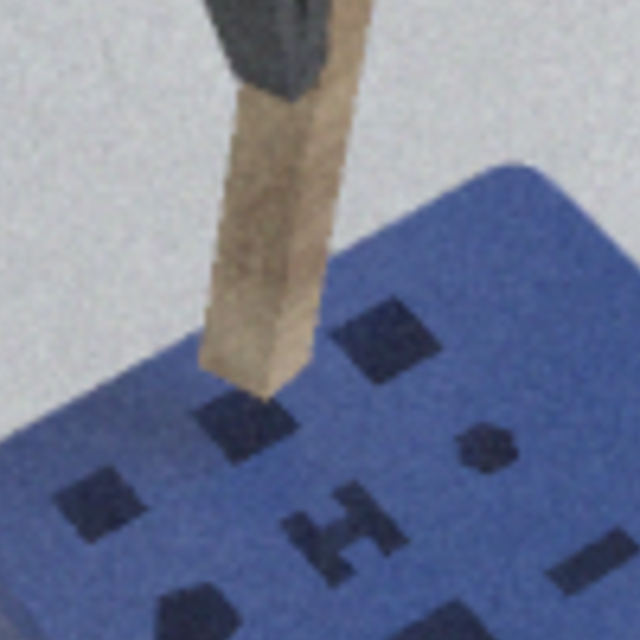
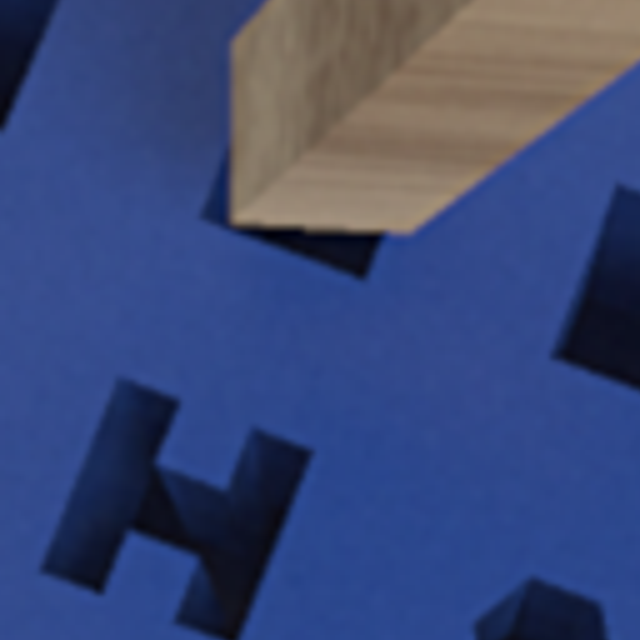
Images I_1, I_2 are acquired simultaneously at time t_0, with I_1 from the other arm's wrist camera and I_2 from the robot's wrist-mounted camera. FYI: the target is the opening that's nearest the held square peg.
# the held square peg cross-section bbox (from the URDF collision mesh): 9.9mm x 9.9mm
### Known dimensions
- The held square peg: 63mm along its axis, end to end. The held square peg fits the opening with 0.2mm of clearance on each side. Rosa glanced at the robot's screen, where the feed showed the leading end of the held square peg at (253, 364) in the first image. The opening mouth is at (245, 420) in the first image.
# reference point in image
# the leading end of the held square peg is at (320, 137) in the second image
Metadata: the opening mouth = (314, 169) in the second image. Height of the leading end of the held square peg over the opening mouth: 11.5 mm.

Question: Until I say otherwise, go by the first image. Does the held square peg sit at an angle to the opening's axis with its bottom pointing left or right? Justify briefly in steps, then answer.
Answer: Bottom at (253, 364)
30 mm back along its center line: (287, 157)
If it were straight, that would be at (246, 199)
The difference has a component of 43.0 px right
At about 8.75 px/mm, that's 43.0 / 8.75 = 4.9 mm
Its back end leans asin(4.9 / 30) = 9° that way, so its bottom points left
Answer: left

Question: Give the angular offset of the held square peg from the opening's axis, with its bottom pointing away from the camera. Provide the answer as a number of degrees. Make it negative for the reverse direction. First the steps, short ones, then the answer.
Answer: If it were straight, the held square peg would be seen about 39° from end-on
It's seen about 53° from end-on
Its back end leans 53 - 39 = 14° away from the camera, so its bottom points towards the camera
Answer: -14

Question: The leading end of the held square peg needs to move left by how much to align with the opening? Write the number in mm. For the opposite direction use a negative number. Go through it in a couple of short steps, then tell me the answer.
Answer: Bottom at (253, 364), opening at (245, 420)
Gap along the axis ≈ 11.5 mm
Pushed straight in, it lands at (255, 421)
Its miss has a component of 10.1 px right
Scale that way ≈ 7.92 px/mm
Offset = 10.1 / 7.92 = 1.3 mm
Answer: 1.3

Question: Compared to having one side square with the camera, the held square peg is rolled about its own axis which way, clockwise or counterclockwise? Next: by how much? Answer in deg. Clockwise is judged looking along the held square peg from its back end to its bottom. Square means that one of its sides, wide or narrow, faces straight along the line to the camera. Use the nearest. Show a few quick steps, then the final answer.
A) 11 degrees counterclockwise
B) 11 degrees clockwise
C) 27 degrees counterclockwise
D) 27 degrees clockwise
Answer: Across its bottom, its midline runs from (219, 348) to (287, 381)
Square to the camera, that would run from (213, 358) to (293, 371)
So it's rolled about 27° clockwise
Answer: D

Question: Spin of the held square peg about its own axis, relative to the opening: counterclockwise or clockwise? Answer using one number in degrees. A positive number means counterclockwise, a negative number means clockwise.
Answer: 22

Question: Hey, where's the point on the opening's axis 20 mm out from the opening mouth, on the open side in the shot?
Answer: (240, 319)

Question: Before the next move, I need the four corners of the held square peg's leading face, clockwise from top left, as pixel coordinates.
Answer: (197, 366), (241, 330), (308, 363), (265, 400)

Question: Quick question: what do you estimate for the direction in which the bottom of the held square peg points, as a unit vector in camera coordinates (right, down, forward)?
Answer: [-0.12, 0.73, 0.68]

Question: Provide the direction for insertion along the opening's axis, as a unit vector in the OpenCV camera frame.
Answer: [0.04, 0.54, 0.84]

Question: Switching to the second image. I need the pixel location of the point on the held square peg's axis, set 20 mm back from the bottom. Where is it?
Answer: (434, 33)

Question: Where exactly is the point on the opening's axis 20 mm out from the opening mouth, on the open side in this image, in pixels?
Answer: (306, 74)

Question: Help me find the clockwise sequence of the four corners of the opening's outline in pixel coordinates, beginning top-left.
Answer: (264, 57), (430, 119), (366, 282), (198, 219)

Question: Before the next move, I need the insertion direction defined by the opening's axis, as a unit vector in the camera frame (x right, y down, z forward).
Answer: [-0.02, 0.20, 0.98]

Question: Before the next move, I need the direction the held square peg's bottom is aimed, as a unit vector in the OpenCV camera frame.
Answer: [-0.31, 0.20, 0.93]

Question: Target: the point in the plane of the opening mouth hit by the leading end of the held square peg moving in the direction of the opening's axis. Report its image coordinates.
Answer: (324, 188)
